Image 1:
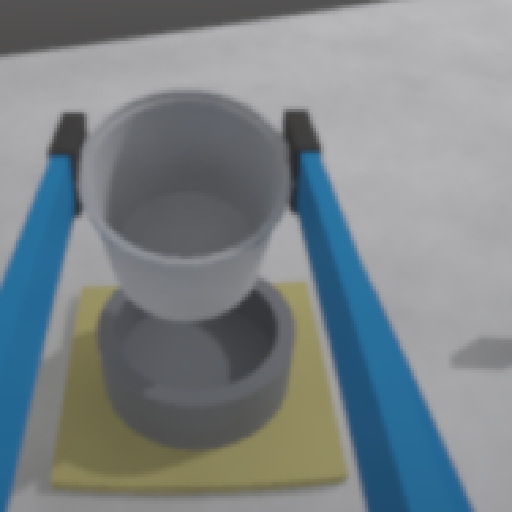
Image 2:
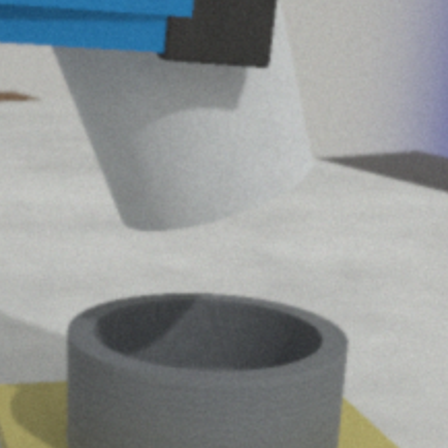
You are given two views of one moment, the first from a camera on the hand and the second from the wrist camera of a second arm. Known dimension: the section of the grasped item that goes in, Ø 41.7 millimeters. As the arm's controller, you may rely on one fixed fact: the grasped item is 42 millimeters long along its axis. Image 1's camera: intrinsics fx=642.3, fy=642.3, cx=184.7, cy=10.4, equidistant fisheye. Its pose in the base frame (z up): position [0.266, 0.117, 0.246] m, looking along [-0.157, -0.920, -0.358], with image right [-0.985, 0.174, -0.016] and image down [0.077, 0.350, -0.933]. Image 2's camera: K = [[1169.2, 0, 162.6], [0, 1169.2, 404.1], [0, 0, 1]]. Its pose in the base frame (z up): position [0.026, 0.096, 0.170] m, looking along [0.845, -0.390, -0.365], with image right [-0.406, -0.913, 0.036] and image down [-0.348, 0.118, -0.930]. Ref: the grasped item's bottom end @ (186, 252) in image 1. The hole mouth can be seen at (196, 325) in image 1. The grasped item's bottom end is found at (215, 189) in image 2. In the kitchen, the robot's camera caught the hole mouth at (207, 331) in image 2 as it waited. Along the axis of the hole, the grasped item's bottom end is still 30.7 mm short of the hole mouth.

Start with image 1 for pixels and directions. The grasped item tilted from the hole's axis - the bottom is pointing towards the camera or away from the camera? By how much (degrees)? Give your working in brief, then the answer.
If it were straight, the grasped item would be seen about 47° from end-on
It's seen about 27° from end-on
Its top leans 47 - 27 = 20° towards the camera, so its bottom points away from the camera
Answer: away, 20°
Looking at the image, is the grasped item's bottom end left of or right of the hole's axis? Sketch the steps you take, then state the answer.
Bottom at (186, 252), hole at (196, 325)
Gap along the axis ≈ 30.7 mm
Pushed straight in, it lands at (188, 324)
Its miss has a component of 8.2 px left
Scale that way ≈ 3.28 px/mm
Offset = 8.2 / 3.28 = 2.5 mm
Answer: left
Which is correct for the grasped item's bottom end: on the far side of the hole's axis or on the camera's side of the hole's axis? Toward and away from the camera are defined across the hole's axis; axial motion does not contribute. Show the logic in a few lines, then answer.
Image 1: bottom at (186, 252), hole at (196, 325)
Image 2: bottom at (215, 189), hole at (207, 331)
Let g be the gap along the axis, d the offset away from image 1's camera, and s the offset to the right in image 1
s ≈ -2.5 mm
In image 1 it looks 20.7 mm out along the axis: 0.65 g + 0.76 d + 0.01 s = 20.7
In image 2 it looks 30.0 mm out along the axis: 0.95 g + 0.09 d - 0.29 s = 30.0
Solving: g = 30.7 mm, d = 1.0 mm
Answer: far side
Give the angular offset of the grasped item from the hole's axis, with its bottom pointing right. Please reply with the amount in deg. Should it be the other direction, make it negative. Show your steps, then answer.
Bottom at (186, 252)
30 mm back along its center line: (185, 196)
If it were straight, that would be at (184, 165)
The difference has a component of 0.7 px right
At about 4.07 px/mm, that's 0.7 / 4.07 = 0.2 mm
Its top leans asin(0.2 / 30) = 0° that way
Answer: 0
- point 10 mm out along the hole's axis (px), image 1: (196, 304)
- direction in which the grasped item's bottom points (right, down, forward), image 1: [0.01, 0.75, 0.66]
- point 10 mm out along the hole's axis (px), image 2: (209, 287)
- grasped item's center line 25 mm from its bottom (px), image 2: (180, 73)
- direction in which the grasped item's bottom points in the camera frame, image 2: [0.30, 0.85, 0.43]
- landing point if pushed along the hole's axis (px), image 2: (208, 328)
